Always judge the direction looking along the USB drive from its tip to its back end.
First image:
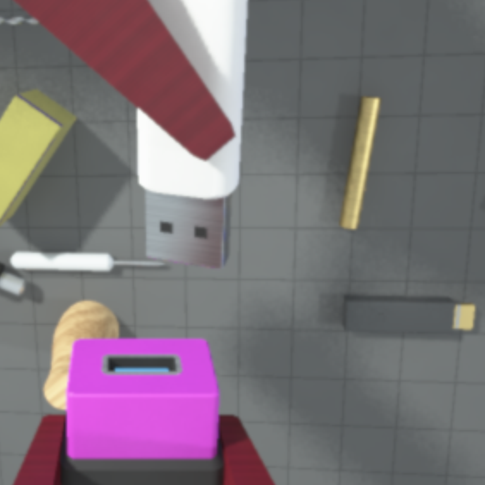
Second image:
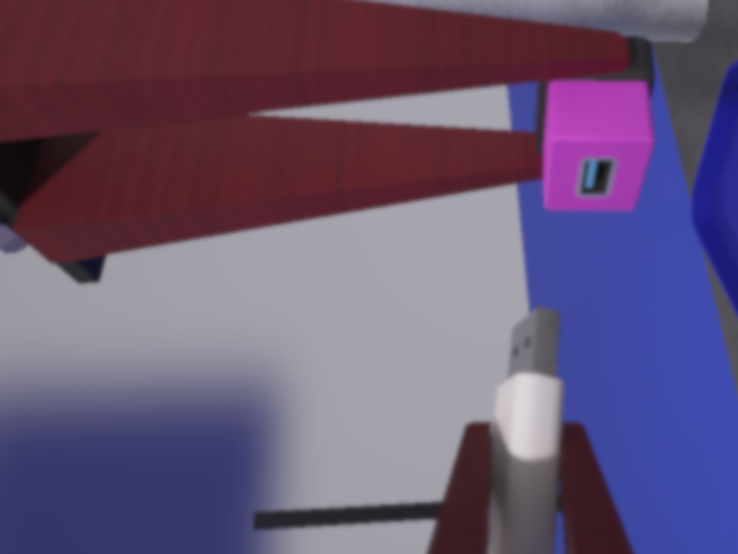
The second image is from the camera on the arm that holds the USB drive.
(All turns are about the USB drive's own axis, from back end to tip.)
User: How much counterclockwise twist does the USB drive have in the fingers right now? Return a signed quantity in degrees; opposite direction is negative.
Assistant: 22
